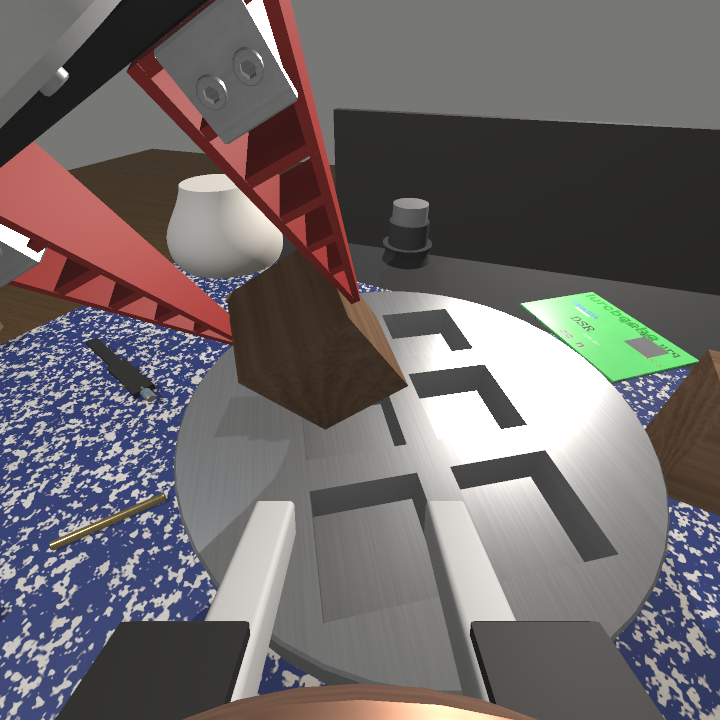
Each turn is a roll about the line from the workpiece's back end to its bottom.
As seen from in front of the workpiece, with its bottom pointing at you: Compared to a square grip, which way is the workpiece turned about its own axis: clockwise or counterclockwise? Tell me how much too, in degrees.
12° clockwise
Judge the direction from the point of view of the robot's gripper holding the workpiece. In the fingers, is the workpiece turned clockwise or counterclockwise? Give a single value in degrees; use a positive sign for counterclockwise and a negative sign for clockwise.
12
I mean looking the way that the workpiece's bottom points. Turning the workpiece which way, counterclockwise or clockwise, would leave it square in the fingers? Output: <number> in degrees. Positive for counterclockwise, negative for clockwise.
-12
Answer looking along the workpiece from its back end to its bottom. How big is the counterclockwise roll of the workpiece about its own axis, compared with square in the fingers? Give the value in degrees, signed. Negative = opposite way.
12
